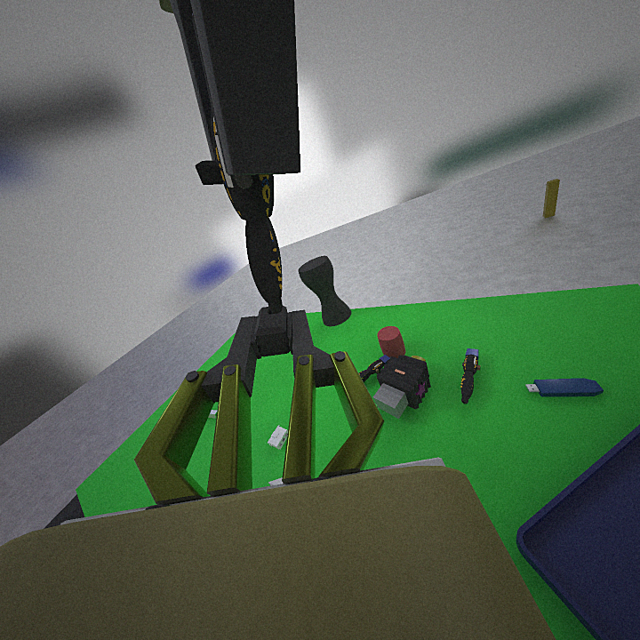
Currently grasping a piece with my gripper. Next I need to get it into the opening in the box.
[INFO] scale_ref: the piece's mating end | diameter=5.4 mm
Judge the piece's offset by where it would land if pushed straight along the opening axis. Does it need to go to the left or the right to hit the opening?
left
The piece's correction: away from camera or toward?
Away from the camera.
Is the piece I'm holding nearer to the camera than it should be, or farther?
It's nearer than it should be.
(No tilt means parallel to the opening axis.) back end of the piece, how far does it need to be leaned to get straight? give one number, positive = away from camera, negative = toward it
+10°
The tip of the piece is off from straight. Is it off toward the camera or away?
away
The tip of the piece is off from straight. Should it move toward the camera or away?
toward
